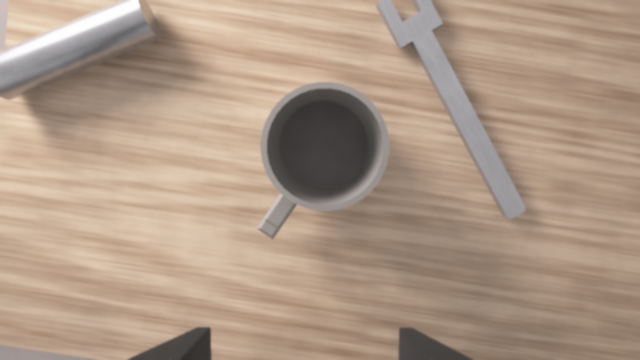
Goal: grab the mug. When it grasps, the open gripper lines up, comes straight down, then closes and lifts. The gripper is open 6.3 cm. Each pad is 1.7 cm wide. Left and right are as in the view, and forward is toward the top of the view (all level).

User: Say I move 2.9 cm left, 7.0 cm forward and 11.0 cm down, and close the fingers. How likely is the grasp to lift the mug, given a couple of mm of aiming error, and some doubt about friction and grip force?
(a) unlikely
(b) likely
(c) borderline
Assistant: c

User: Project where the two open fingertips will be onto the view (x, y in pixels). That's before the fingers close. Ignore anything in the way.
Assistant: [203, 139] and [315, 139]

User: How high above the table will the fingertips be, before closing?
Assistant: 8.5 cm
